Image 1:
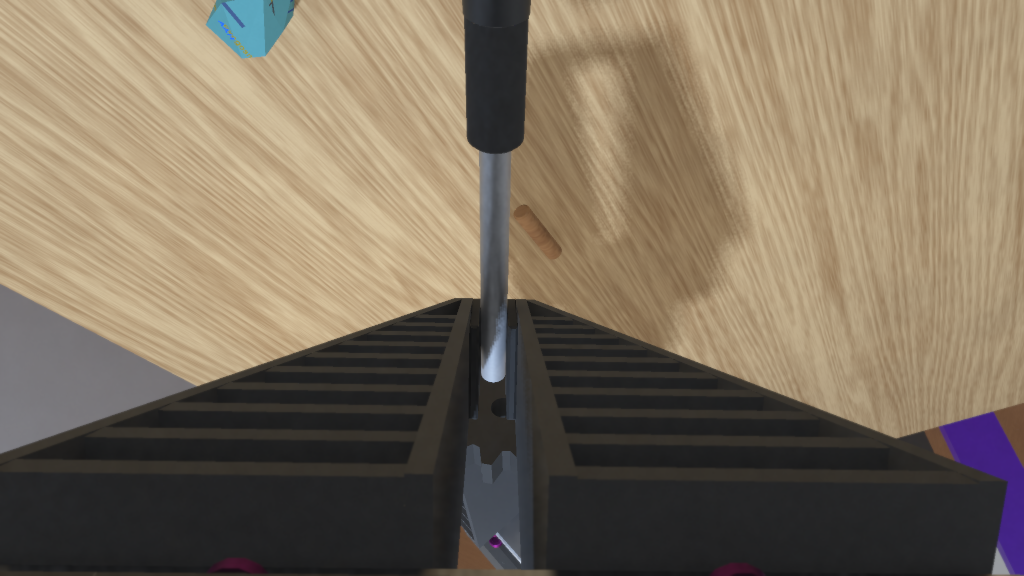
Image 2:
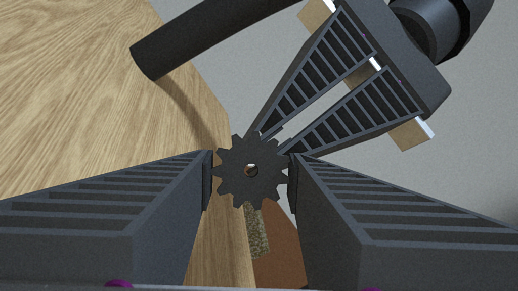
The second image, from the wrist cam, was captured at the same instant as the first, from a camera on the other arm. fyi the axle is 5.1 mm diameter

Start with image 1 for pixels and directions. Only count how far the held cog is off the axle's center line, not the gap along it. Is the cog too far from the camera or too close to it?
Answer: Too far from the camera, by 1.8 mm.
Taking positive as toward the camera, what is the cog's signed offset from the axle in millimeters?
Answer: -1.8 mm
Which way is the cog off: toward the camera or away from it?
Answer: Away from the camera, 1.8 mm.
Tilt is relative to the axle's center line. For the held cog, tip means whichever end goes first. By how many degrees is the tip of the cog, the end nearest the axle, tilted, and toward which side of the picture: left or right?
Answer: 2° to the left
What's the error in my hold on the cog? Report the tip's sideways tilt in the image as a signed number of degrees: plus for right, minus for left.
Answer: -2°
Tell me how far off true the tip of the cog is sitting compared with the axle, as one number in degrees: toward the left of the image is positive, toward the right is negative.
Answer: 2°
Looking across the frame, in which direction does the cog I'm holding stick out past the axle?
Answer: To the right.
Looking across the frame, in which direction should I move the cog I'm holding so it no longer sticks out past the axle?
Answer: To the left.
